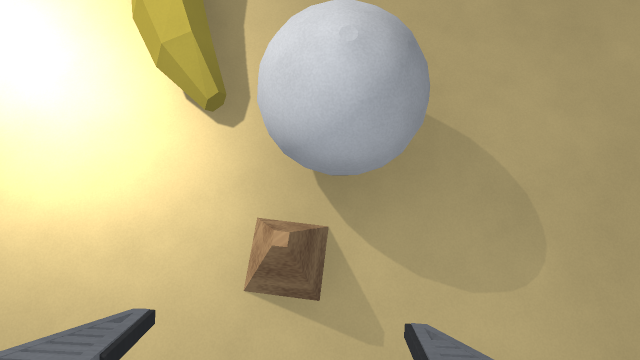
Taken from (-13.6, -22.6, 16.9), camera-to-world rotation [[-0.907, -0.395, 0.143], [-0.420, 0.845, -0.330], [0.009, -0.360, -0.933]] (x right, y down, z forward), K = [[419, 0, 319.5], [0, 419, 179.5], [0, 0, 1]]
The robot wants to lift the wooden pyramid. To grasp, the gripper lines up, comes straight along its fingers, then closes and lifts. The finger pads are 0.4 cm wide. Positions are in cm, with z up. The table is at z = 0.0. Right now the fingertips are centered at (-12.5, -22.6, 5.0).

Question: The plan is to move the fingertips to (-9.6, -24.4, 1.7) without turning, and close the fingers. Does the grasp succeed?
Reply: Yes

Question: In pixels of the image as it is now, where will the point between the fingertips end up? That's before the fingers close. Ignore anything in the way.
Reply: (237, 243)

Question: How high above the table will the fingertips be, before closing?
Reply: 1.7 cm
